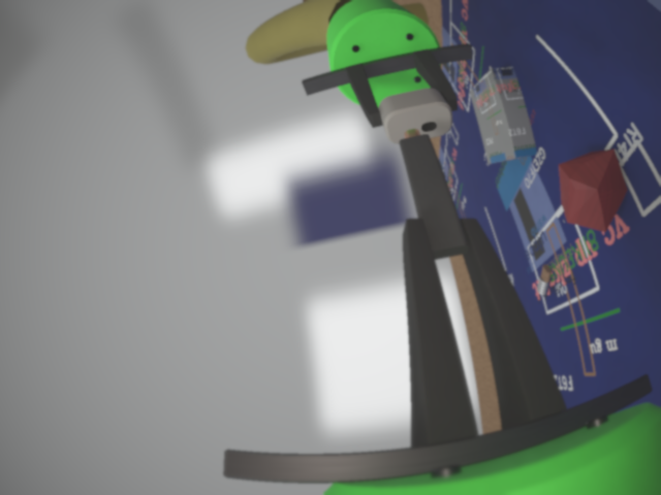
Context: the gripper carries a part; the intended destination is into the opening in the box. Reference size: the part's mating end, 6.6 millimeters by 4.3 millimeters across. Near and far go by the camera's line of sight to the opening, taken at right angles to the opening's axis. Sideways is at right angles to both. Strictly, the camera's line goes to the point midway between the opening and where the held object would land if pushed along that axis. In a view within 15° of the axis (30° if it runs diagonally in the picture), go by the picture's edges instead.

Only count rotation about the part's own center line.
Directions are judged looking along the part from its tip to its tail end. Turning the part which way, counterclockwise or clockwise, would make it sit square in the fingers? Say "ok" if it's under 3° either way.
Counterclockwise
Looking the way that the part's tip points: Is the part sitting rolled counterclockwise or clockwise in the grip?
Counterclockwise
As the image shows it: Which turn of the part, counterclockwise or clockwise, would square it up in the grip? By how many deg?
Clockwise, 19°
